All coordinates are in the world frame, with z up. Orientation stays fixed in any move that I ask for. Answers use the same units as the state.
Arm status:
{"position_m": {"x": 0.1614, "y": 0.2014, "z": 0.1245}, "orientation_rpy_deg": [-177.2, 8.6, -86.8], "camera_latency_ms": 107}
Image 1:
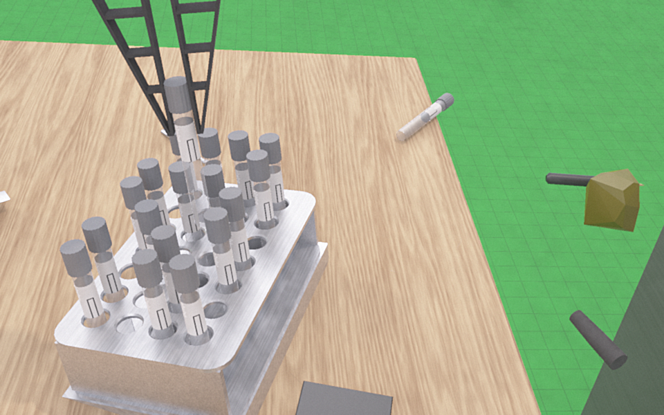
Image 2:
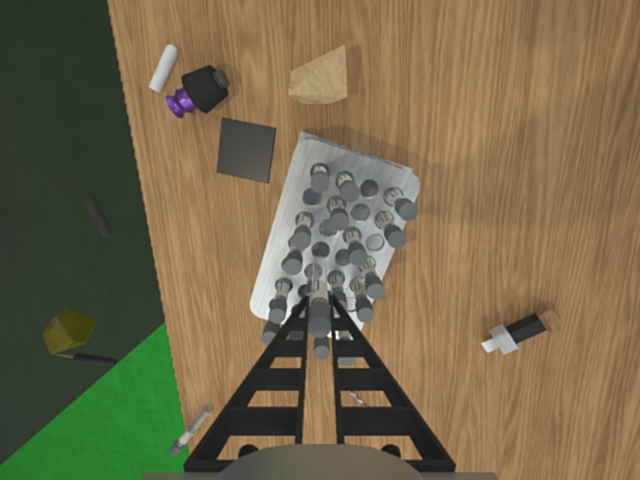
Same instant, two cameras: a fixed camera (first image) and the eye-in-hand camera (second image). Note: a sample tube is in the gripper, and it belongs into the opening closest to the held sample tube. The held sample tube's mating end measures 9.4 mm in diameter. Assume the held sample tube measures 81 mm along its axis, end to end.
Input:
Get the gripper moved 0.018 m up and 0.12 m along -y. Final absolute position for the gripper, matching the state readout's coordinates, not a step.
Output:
{"x": 0.1614, "y": 0.0814, "z": 0.1425}
